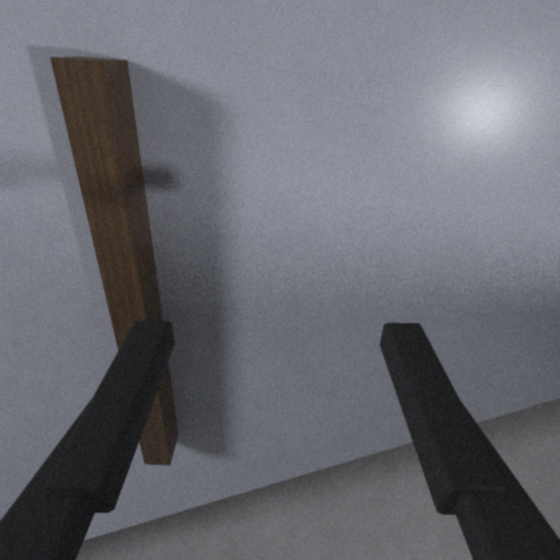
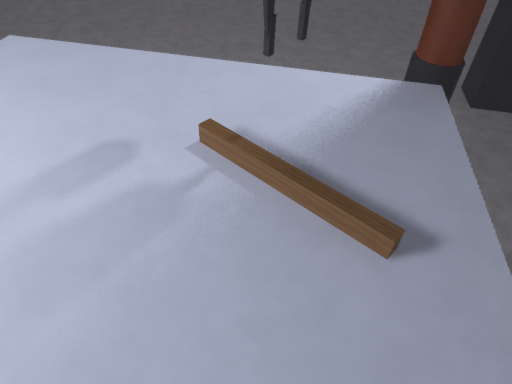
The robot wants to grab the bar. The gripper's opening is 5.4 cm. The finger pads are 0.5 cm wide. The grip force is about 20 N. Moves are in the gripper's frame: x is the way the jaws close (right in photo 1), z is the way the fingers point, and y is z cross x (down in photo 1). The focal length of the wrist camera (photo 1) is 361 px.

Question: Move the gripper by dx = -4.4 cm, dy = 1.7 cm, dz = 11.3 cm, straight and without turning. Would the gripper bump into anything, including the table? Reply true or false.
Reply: true

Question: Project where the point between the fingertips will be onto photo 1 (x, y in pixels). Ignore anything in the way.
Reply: (198, 222)

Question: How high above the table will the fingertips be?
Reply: 0.3 cm

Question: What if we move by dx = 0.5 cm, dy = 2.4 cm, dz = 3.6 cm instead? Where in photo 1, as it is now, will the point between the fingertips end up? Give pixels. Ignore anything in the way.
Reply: (289, 321)
